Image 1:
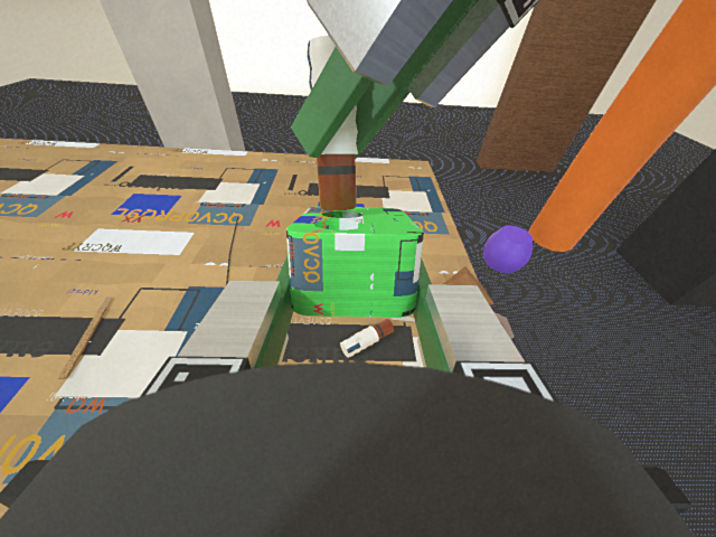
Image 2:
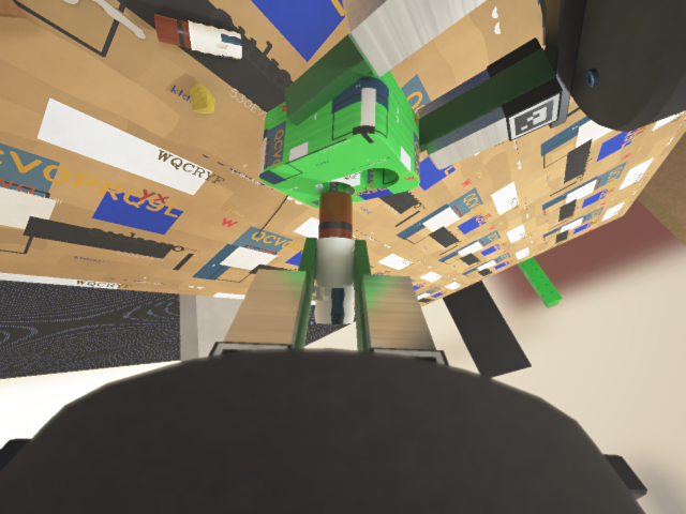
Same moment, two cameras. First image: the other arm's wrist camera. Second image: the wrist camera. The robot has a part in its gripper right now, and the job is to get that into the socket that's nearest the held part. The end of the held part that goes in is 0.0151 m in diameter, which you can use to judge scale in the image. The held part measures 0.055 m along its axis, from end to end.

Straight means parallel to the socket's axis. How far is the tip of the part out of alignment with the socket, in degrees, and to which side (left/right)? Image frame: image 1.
2.8 degrees, right
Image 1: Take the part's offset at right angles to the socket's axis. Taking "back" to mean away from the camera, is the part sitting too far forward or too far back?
too far back
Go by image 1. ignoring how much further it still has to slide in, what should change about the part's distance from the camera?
make it closer
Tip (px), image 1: (338, 208)
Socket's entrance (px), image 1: (342, 214)
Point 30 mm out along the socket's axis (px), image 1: (342, 134)
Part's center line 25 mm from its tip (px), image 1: (335, 141)
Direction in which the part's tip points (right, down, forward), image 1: [0.02, 0.93, 0.36]
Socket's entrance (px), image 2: (335, 190)
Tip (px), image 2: (336, 197)
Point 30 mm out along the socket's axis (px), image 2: (332, 256)
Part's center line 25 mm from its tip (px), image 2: (335, 251)
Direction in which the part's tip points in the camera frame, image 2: [0.01, -0.99, 0.15]
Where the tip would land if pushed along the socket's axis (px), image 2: (336, 192)
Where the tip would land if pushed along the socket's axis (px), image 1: (338, 213)
